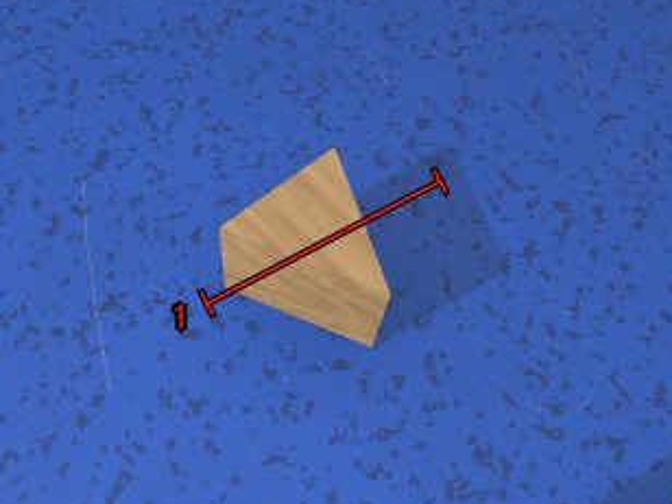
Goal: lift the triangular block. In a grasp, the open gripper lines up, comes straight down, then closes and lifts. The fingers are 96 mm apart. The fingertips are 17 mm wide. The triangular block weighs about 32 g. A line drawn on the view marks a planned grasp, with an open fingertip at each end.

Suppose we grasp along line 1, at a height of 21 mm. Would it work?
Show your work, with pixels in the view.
Open fingertips: (207, 303) and (440, 181)
Way in: clear.
The fingers overlap it by 21 mm from their tips.
Width at the pads: 38 mm
Once gripped, the pads press on it about 25° from head-on.
Weight: about 32 g
Center of mass: (309, 252), 2 mm horizontally from the middle of where it's gripped
The pads can hold that.
Answer: Yes.
